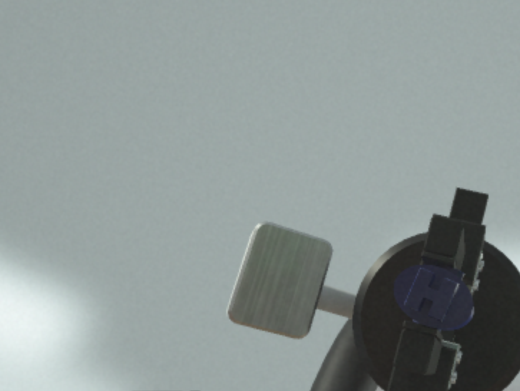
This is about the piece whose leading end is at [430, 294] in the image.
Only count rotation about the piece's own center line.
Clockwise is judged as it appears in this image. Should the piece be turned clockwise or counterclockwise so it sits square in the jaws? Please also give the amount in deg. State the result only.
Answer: 10 degrees counterclockwise
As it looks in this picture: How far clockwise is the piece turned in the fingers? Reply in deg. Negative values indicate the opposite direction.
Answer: 10
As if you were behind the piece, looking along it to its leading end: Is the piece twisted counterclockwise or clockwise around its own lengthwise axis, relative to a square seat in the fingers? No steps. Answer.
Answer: counterclockwise
